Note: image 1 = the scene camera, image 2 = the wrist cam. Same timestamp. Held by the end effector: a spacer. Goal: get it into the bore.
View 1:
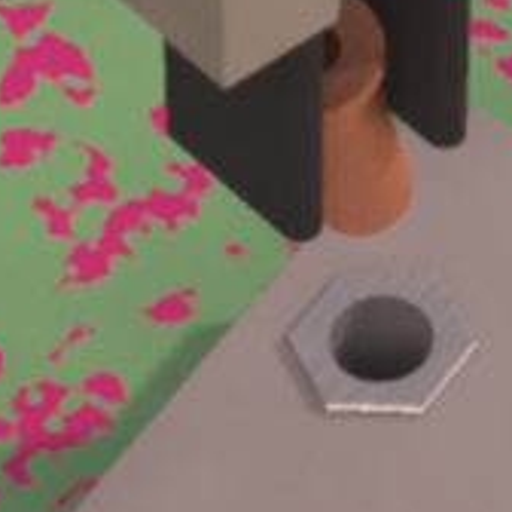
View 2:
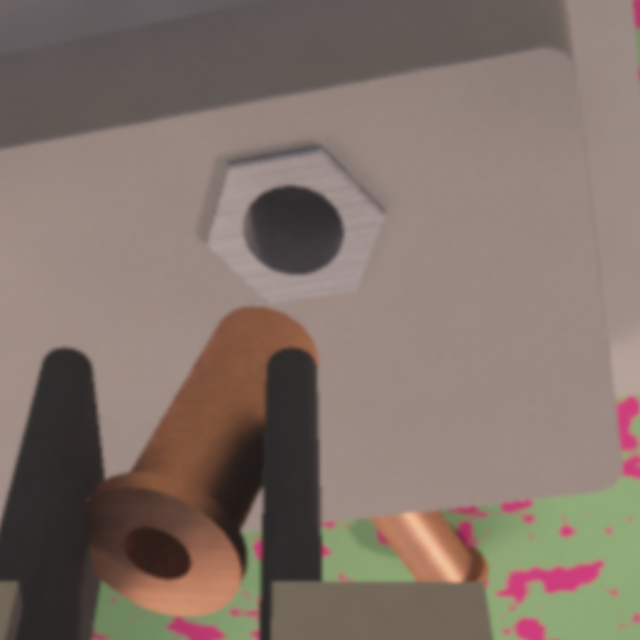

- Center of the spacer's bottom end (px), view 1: [362, 189]
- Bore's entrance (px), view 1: [381, 338]
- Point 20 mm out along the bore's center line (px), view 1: [371, 231]
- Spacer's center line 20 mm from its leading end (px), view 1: [329, 99]
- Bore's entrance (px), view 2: [293, 231]
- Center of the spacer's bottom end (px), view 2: [266, 352]
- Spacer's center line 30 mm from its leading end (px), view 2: [158, 551]
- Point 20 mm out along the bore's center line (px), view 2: [273, 324]
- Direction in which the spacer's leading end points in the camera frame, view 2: [0.30, -0.64, 0.71]
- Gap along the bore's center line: 27 mm
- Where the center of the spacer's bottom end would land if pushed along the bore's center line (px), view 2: [293, 224]
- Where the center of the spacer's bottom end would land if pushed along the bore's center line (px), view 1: [375, 333]
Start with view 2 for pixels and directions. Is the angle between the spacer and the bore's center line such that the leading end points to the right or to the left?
Right
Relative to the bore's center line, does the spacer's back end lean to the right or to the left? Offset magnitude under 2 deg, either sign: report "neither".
Left
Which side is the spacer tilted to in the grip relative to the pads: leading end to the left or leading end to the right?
Right
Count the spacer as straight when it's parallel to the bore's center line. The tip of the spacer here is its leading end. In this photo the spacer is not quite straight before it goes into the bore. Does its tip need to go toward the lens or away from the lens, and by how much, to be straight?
Away from the lens, 4°
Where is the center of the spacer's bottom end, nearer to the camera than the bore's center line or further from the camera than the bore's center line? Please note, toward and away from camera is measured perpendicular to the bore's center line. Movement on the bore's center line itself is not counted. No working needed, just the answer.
Nearer
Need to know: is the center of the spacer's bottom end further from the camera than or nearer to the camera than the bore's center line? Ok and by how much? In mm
Nearer, 1 mm
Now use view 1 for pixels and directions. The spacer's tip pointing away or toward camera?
away
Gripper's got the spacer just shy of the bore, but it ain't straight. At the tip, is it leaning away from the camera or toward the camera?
Away
